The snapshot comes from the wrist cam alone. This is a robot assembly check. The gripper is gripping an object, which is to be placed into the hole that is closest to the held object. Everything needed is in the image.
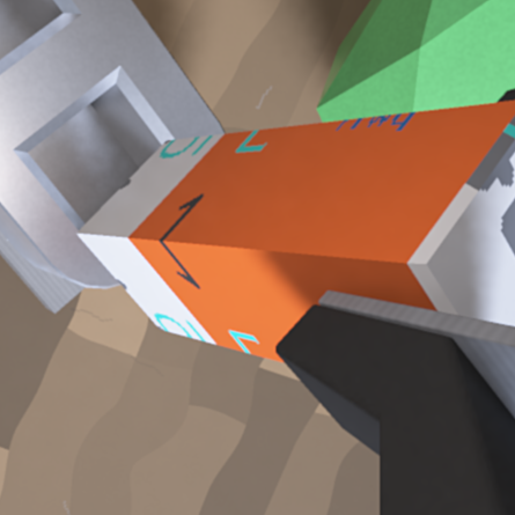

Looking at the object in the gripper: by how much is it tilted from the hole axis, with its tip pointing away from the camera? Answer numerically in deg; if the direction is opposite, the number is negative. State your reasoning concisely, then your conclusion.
If it were straight, the object would be seen about 19° from end-on
It's seen about 31° from end-on
Its back end leans 31 - 19 = 12° away from the camera, so its tip points toward the camera
=> -12
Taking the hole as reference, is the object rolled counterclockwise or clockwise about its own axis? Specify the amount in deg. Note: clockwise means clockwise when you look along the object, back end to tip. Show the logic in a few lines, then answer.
Across its tip, its midline runs from (120, 278) to (197, 193)
Matched to the hole, that would run from (118, 275) to (199, 196)
So it's rolled about 4° counterclockwise
=> Counterclockwise, 4°
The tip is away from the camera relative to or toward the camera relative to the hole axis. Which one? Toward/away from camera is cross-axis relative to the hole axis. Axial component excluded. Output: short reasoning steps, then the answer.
Tip at (160, 234), hole at (111, 162)
Gap along the axis ≈ 27.6 mm
Pushed straight in, it lands at (108, 229)
Its miss has a component of 5.1 px toward the camera
Scale that way ≈ 5.53 px/mm
Offset = 5.1 / 5.53 = 0.9 mm
=> Toward
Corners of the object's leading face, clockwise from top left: (163, 148), (230, 236), (157, 320), (81, 233)
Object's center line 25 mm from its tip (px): (269, 243)
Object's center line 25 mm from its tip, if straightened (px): (232, 243)
